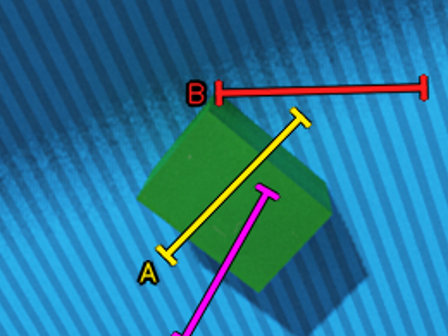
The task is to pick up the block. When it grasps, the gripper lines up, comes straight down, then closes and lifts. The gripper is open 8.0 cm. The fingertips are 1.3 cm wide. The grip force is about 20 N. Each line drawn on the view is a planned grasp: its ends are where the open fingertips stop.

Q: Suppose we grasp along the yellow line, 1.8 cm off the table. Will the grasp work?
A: Yes
